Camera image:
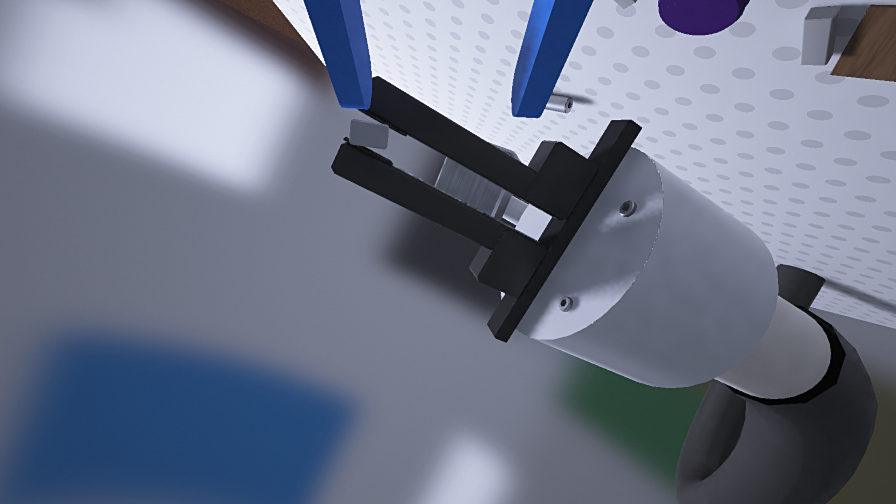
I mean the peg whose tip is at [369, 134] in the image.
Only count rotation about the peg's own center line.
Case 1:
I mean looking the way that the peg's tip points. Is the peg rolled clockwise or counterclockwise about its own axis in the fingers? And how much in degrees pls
19° clockwise

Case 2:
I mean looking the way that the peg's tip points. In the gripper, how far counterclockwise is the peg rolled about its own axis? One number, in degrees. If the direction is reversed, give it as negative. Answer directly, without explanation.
-19
